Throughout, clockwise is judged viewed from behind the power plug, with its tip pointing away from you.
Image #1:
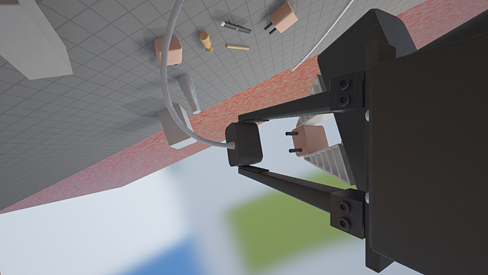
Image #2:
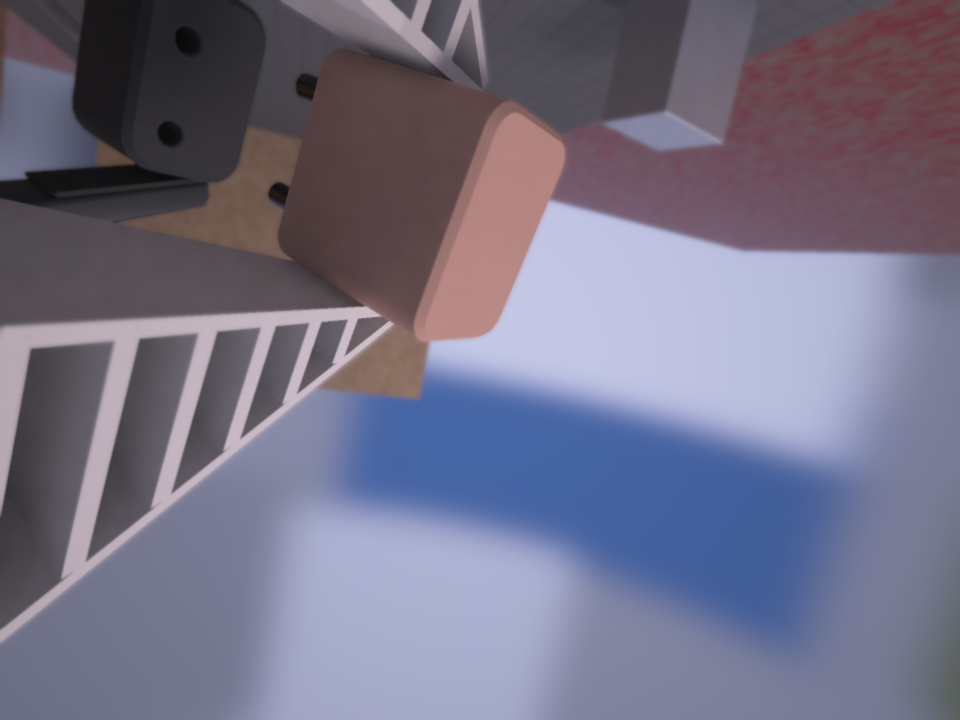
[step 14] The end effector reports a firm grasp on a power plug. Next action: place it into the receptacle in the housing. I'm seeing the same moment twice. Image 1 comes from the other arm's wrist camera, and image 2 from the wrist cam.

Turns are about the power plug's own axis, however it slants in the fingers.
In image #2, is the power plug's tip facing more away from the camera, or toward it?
Away
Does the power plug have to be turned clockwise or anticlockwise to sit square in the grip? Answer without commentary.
Clockwise
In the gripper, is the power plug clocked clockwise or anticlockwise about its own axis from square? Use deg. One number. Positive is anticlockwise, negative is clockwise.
2
